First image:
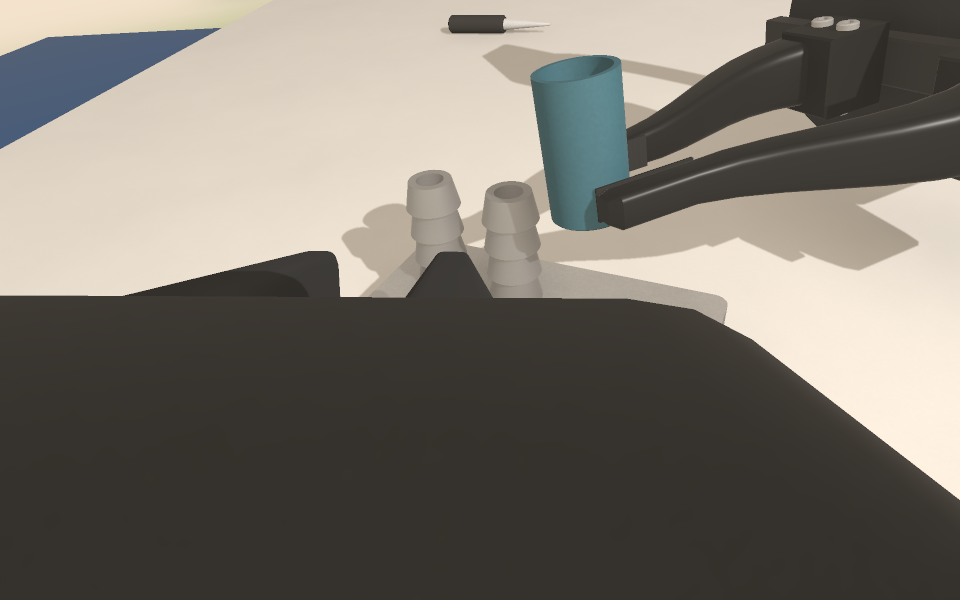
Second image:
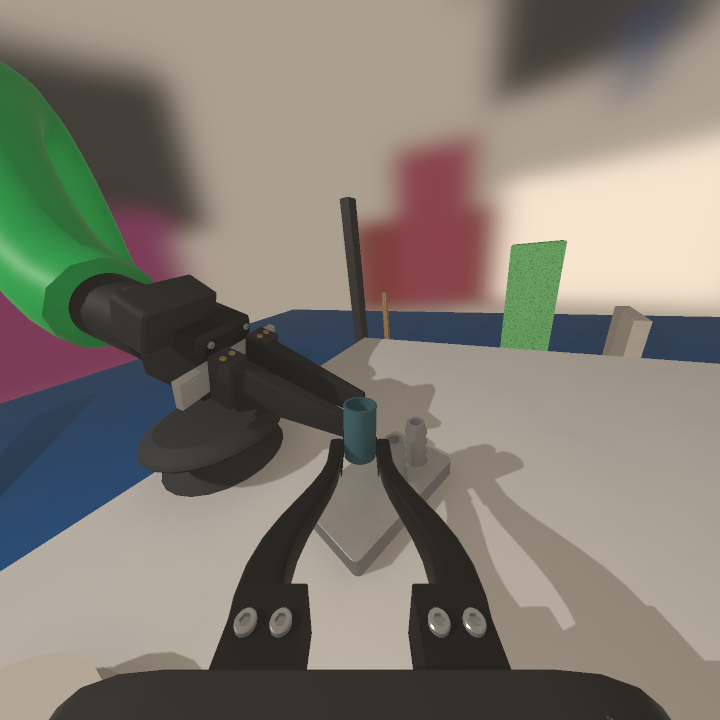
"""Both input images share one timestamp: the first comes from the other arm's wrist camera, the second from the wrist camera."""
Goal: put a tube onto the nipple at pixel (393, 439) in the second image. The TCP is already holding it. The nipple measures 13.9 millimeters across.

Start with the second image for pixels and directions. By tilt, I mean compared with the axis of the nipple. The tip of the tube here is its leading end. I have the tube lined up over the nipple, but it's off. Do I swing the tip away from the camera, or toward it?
Away from the camera.
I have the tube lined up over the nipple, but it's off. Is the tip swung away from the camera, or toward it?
Toward the camera.
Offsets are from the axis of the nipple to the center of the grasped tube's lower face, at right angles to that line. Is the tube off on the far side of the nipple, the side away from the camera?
No
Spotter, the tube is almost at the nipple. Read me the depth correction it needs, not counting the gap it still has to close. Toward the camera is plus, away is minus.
-11.2 mm
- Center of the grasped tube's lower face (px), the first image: (591, 212)
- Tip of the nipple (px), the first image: (508, 191)
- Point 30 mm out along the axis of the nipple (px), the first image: (499, 58)
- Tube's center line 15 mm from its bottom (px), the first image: (583, 144)
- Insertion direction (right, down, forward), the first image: [0.09, 0.79, 0.60]
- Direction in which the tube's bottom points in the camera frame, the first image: [0.20, 0.82, 0.54]
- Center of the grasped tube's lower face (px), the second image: (360, 454)
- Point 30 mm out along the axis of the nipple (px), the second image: (390, 393)
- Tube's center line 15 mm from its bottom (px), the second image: (360, 429)
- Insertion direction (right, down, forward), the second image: [0.10, 0.92, 0.37]
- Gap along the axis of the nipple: 1.1 mm
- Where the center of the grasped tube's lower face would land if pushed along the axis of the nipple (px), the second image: (360, 456)
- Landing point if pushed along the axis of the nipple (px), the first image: (591, 216)
